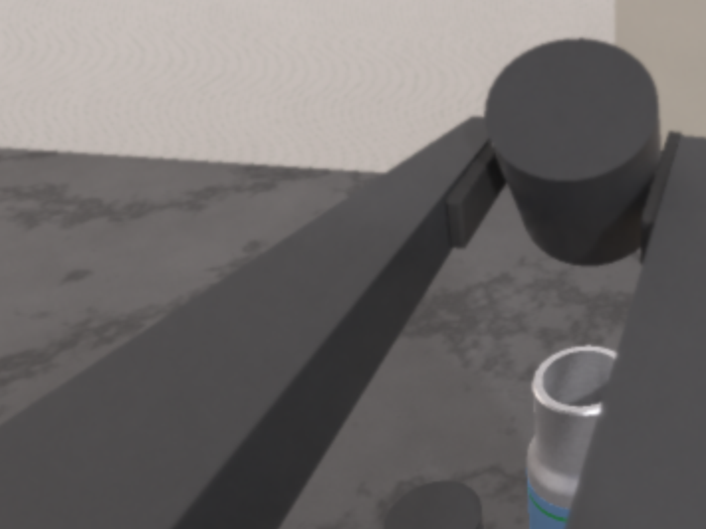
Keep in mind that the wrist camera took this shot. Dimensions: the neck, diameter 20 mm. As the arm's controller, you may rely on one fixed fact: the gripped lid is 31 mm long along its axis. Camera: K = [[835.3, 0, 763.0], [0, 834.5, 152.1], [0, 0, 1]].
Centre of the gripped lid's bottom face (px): [593, 201]
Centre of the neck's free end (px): [583, 377]
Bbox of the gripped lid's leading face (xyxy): [521, 142, 664, 266]
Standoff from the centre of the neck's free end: 42 mm
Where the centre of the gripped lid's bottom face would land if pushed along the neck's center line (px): [594, 383]
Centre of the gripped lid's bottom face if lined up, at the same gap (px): [581, 196]

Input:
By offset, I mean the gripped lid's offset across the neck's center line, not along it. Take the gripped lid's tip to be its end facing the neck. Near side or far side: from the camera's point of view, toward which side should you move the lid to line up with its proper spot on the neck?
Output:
Far side

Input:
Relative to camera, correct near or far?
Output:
Far

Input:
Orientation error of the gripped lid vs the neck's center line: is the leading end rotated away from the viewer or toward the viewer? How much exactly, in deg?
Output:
Away, 32°

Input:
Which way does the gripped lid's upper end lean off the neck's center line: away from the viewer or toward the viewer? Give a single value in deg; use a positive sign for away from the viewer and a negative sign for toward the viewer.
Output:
-32

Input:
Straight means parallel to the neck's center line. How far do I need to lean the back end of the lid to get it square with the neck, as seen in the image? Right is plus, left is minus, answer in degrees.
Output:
6°
